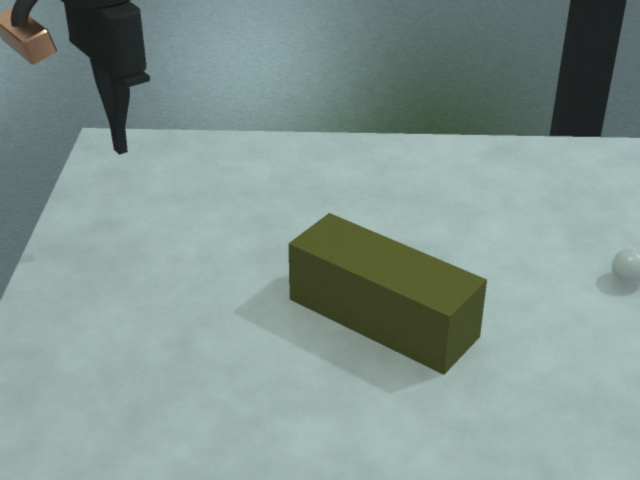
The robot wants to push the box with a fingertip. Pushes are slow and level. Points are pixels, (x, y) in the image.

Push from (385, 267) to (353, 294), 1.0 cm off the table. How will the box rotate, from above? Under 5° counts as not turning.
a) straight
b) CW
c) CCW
c
